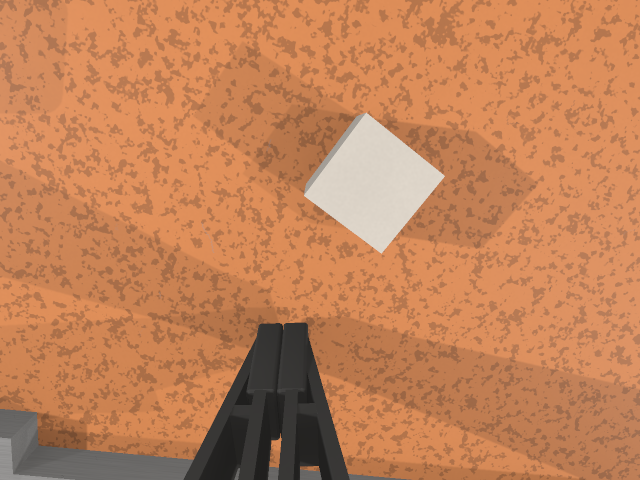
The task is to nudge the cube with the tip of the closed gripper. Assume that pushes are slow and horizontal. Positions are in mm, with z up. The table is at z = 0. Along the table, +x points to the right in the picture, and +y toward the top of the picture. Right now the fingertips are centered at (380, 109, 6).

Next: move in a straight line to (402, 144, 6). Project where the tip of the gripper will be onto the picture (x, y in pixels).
(365, 217)

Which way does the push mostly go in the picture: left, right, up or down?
up

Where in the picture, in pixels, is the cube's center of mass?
(368, 180)

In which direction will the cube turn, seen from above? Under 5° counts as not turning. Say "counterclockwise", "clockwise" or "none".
counterclockwise

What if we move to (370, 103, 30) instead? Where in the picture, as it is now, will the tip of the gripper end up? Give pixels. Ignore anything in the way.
(232, 421)

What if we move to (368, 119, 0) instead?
(242, 300)

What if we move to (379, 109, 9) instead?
(279, 349)

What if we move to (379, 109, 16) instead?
(278, 363)
